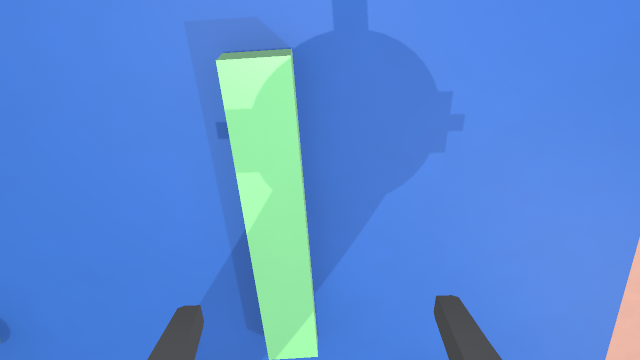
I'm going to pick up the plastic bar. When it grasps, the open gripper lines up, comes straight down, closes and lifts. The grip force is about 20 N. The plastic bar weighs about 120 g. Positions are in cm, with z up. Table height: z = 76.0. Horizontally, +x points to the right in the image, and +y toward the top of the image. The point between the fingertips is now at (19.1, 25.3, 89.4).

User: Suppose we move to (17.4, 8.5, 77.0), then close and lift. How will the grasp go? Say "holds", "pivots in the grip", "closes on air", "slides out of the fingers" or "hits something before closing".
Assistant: holds
